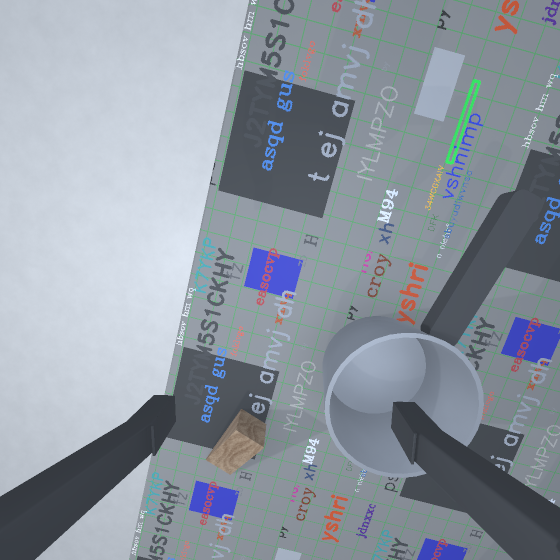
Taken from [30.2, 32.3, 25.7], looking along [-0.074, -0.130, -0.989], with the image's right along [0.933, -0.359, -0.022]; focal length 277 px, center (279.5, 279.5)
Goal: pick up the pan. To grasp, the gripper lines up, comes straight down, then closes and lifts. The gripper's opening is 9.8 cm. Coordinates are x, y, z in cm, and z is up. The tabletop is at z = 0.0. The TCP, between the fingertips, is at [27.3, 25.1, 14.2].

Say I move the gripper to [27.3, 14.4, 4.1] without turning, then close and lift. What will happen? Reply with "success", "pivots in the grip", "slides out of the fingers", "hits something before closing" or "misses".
hits something before closing
